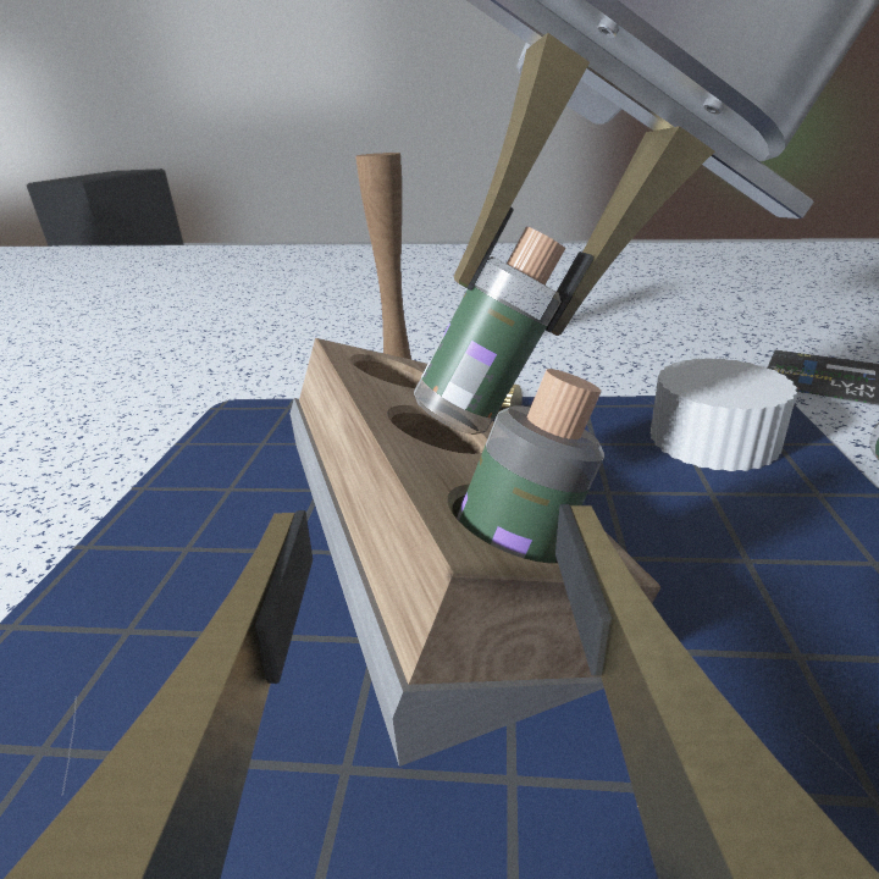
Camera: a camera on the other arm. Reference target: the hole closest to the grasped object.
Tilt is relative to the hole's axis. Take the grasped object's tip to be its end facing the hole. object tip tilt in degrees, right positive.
-9
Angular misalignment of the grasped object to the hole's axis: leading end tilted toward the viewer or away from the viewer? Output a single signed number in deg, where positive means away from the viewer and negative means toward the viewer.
-3
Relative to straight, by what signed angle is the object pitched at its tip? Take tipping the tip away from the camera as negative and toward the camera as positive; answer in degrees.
+3°
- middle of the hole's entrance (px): (438, 428)
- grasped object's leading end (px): (448, 415)
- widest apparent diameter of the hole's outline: 95 px
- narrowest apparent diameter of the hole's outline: 31 px
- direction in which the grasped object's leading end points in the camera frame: [-0.46, 0.84, 0.29]
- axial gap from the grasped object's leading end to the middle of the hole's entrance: 5.0 mm
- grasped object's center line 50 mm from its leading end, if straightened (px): (501, 265)
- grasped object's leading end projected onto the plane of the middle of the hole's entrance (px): (443, 429)
